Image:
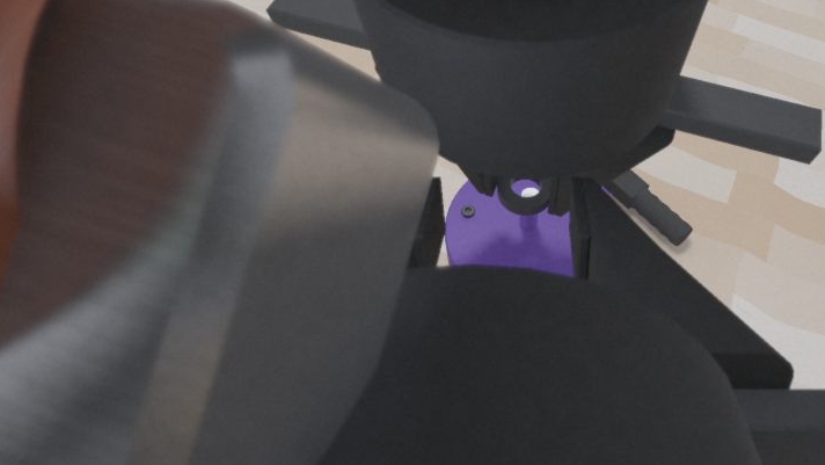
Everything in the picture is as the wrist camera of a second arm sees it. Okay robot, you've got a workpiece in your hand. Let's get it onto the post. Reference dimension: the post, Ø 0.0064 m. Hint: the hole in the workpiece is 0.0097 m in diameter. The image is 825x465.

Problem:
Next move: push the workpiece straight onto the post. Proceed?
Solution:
No. Move the workpiece 1.8 mm to the right and 5.4 mm further from the camera. Then guide it straight on.
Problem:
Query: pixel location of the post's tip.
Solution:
(530, 195)
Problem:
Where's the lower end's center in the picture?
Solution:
(525, 192)
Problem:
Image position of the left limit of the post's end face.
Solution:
(521, 194)
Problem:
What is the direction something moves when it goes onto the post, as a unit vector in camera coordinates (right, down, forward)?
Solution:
[-0.05, 0.61, 0.79]
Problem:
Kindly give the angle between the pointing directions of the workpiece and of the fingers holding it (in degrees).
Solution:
6°
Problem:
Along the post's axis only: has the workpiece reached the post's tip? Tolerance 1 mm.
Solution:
No
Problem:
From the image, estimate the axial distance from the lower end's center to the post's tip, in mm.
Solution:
9.5 mm
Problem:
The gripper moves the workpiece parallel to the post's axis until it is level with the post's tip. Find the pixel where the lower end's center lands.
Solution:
(524, 208)
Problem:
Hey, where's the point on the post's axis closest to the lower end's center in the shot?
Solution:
(532, 178)
